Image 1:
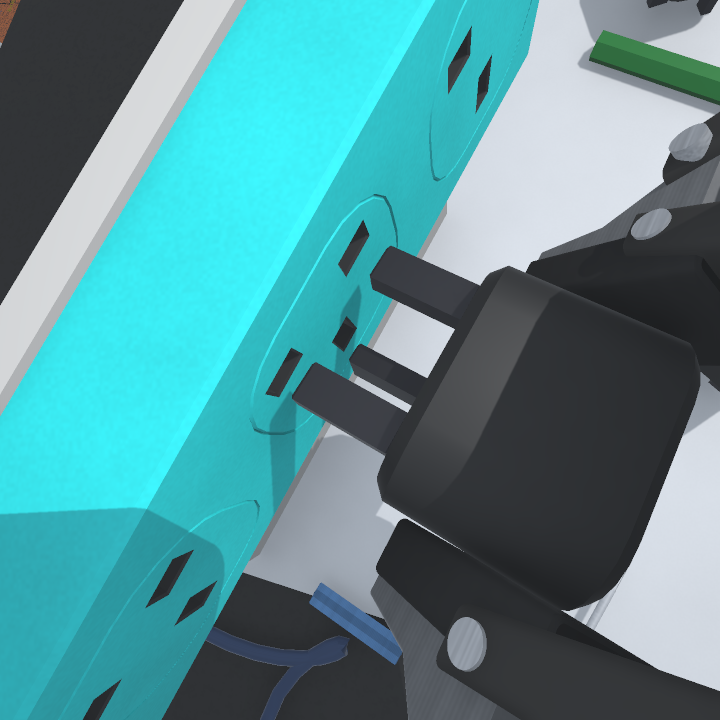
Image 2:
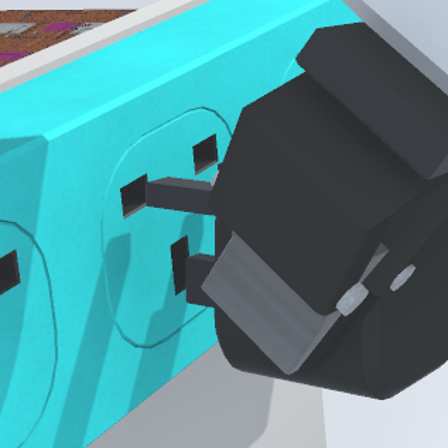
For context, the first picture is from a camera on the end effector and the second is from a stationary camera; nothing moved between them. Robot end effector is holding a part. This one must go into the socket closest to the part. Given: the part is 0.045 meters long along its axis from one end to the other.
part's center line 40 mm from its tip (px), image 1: [574, 462]
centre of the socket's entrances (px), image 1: [335, 325]
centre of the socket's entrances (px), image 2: [177, 225]
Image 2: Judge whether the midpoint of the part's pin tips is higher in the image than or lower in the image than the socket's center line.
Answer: lower
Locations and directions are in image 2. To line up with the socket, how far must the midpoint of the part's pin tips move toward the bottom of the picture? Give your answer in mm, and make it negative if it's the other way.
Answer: -1
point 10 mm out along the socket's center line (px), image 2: [225, 232]
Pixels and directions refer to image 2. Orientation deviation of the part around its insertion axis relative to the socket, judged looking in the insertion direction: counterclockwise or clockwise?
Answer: clockwise
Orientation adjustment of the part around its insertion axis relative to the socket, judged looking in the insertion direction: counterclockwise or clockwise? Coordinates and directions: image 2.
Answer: counterclockwise
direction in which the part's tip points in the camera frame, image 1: [-0.85, -0.46, 0.25]
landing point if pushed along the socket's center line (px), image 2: [172, 232]
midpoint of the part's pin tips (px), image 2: [191, 235]
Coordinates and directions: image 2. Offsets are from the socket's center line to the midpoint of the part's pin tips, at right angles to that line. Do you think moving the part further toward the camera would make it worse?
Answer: Yes
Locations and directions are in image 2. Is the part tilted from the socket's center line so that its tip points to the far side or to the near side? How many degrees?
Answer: 0 deg
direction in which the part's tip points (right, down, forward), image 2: [-0.84, -0.06, 0.54]
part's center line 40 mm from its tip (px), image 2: [401, 267]
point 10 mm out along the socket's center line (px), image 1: [384, 351]
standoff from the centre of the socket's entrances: 4 mm
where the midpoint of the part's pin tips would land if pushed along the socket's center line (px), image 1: [331, 334]
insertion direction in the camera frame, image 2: [-0.84, -0.06, 0.54]
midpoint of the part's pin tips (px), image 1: [350, 344]
